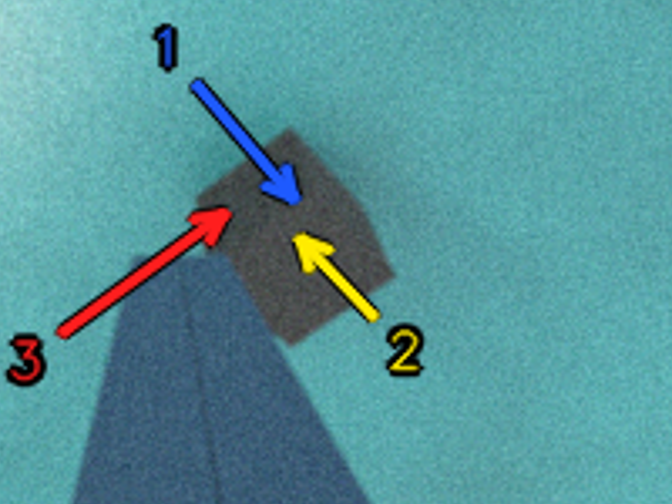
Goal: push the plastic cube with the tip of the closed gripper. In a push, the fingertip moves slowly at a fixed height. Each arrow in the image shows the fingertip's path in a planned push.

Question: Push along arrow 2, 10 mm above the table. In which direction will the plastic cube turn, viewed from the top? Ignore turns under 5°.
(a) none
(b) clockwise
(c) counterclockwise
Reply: a
